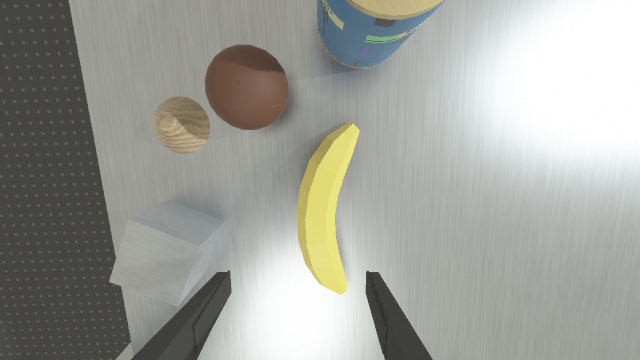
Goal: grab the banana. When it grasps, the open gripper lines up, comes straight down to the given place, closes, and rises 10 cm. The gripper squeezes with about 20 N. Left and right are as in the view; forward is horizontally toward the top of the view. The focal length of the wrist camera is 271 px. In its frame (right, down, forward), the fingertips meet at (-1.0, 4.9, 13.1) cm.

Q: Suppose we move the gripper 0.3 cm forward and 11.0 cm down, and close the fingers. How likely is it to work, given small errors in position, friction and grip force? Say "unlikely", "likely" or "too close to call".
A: too close to call
